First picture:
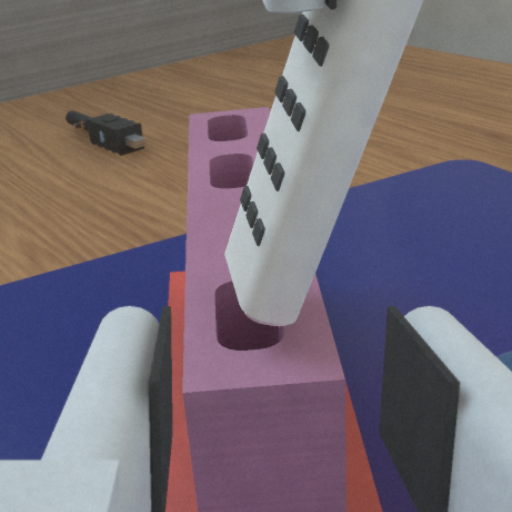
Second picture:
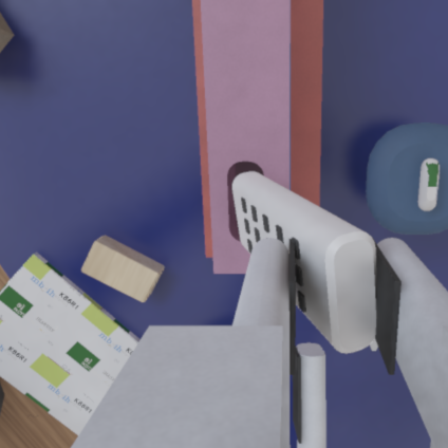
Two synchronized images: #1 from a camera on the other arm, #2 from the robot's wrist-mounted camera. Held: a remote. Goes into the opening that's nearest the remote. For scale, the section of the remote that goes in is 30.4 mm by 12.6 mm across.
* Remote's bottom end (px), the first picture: (257, 289)
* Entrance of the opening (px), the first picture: (247, 312)
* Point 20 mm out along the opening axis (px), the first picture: (241, 229)
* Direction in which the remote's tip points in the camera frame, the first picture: [-0.27, 0.81, 0.53]
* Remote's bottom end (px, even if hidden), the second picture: (251, 210)
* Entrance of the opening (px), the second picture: (246, 202)
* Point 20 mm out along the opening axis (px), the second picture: (241, 213)
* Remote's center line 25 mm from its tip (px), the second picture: (272, 228)
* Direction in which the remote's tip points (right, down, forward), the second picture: [-0.35, -0.32, 0.88]
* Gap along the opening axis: 0.0064 m
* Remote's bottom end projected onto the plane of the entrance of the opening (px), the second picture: (252, 207)
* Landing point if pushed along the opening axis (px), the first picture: (259, 315)

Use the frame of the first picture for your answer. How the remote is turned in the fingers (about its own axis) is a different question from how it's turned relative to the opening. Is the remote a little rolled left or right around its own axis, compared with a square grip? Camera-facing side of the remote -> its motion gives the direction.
Right

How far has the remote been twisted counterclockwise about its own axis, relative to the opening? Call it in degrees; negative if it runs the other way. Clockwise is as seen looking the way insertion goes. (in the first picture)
7

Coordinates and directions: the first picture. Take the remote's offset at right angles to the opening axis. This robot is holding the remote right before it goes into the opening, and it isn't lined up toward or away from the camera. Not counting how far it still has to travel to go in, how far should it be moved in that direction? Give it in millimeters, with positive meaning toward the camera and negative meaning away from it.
-1.8 mm

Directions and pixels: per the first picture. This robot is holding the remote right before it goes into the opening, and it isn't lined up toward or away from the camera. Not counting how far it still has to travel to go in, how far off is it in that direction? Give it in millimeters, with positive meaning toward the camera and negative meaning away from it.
+1.8 mm

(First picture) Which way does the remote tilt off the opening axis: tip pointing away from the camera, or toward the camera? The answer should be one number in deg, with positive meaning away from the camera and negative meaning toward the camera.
2

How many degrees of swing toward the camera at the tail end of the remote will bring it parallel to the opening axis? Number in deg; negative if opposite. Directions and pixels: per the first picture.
-2

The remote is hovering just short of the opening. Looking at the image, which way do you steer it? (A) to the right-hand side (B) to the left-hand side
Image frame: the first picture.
B

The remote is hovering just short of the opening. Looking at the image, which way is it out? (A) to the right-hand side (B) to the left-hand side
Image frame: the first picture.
A

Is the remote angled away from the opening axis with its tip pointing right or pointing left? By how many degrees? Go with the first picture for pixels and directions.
Left, 21°

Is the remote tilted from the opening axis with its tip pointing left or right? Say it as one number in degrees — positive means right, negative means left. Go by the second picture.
-21

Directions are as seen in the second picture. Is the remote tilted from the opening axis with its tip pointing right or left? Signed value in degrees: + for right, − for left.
-21
